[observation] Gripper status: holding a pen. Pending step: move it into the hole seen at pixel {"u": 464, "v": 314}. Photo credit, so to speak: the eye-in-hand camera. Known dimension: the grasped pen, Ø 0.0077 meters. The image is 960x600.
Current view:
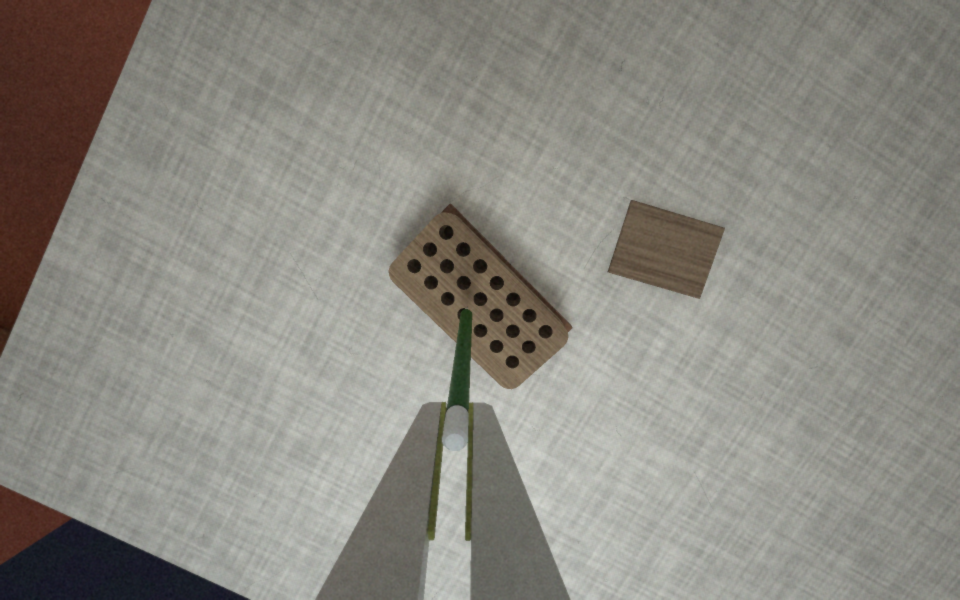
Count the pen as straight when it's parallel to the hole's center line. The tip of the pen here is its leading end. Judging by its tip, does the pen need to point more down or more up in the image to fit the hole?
down

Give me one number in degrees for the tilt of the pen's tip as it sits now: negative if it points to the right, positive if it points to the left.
+4°

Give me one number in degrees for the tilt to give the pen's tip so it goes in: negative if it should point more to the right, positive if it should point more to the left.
-4°

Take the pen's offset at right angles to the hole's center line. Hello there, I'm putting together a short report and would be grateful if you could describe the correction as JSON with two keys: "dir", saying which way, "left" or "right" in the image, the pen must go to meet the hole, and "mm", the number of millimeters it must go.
{"dir": "left", "mm": 2.2}

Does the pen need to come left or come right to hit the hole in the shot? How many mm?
Left, 2.2 mm

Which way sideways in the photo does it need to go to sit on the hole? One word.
left

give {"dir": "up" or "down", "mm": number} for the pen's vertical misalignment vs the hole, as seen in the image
{"dir": "up", "mm": 5.7}
